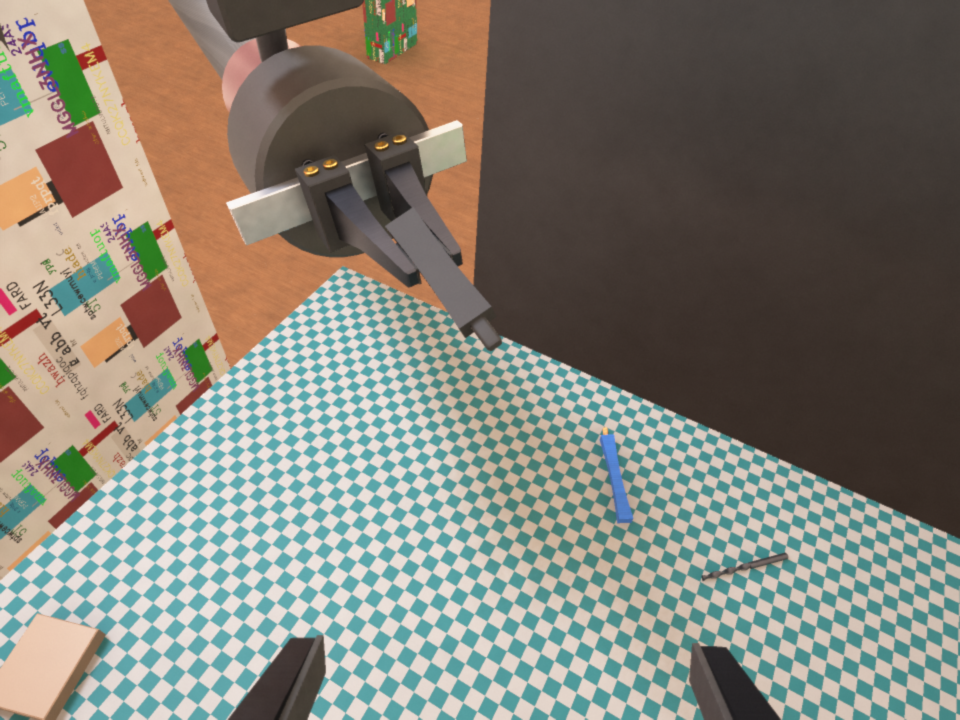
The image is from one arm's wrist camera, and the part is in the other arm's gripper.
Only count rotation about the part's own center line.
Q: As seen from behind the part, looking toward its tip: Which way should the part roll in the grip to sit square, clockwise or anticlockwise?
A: anticlockwise

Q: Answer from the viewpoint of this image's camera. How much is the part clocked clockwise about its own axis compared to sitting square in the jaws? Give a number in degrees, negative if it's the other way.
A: -17
